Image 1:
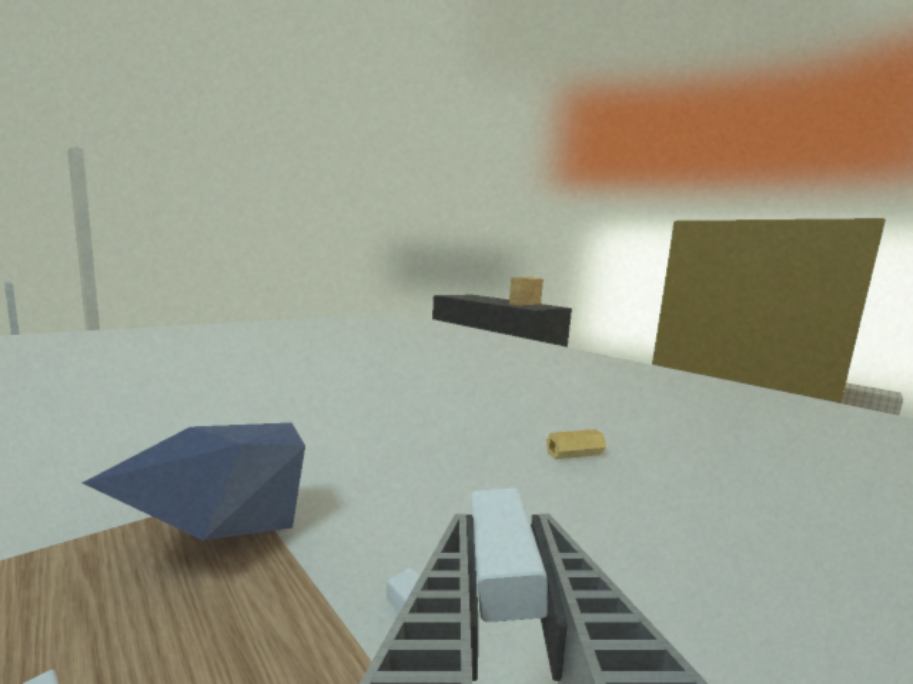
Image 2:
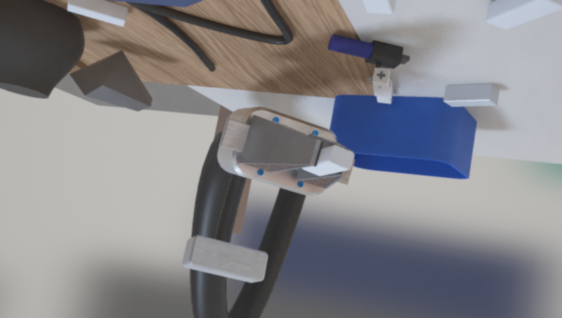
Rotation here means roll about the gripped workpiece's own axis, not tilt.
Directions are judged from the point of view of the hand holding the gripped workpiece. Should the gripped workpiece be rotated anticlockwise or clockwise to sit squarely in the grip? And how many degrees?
Clockwise, 5°

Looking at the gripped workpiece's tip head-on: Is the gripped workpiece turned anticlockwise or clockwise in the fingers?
Clockwise
